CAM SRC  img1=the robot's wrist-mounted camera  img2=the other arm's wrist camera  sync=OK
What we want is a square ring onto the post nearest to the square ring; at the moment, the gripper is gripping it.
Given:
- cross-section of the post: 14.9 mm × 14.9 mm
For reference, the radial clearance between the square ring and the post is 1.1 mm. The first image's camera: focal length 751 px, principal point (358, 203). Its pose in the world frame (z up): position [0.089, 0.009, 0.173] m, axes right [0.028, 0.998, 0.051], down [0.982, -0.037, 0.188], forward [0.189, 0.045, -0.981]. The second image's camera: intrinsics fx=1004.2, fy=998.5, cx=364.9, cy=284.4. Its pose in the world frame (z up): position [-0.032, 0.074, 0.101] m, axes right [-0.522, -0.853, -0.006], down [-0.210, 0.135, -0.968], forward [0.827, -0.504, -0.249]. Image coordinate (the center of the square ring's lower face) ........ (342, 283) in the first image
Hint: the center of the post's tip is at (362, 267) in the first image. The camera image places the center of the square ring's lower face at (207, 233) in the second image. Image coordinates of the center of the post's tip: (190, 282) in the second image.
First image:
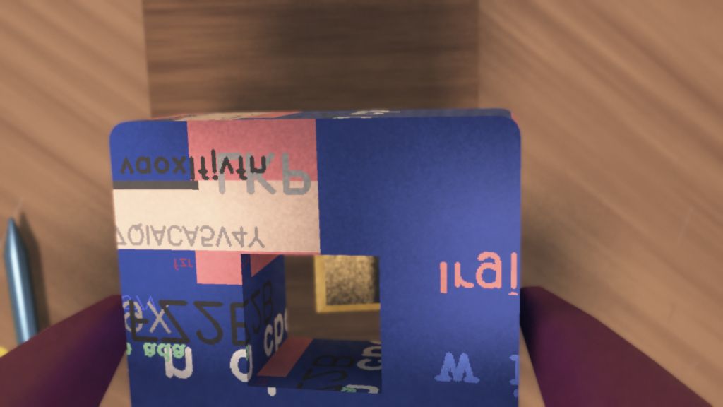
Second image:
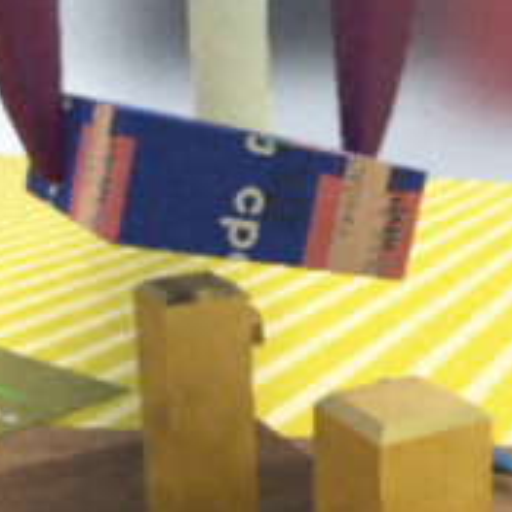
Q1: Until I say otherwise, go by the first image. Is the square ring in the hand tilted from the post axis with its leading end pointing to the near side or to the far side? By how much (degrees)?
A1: far side, 3 degrees
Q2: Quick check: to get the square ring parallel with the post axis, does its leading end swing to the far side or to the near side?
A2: near side
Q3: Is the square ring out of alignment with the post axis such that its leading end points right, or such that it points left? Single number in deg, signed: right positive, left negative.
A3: 14
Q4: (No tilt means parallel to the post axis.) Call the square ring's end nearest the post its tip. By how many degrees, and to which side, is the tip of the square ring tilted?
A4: 14° to the right
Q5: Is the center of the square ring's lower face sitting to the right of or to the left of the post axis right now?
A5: left
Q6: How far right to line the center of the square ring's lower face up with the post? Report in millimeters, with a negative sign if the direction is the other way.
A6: 3.4
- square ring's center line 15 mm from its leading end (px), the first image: (316, 315)
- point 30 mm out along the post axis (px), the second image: (180, 100)
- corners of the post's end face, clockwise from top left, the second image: (143, 279), (209, 270), (237, 284), (169, 294)
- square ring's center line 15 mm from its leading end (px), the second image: (224, 145)
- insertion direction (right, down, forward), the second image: [0.01, 0.97, 0.25]
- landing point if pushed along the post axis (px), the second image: (209, 279)
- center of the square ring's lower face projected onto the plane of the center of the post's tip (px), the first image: (340, 268)
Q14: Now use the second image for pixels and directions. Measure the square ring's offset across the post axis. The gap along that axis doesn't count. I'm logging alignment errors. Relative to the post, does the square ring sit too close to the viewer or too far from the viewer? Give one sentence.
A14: It sits too far from the viewer.
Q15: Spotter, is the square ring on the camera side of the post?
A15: No
